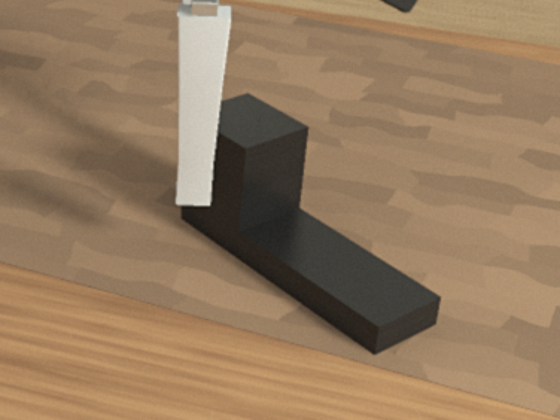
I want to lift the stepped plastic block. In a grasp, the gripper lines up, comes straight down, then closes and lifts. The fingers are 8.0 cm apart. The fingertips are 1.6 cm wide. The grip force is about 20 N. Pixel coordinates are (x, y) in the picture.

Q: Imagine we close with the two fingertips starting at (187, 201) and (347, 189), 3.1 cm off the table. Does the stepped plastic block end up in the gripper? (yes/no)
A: no
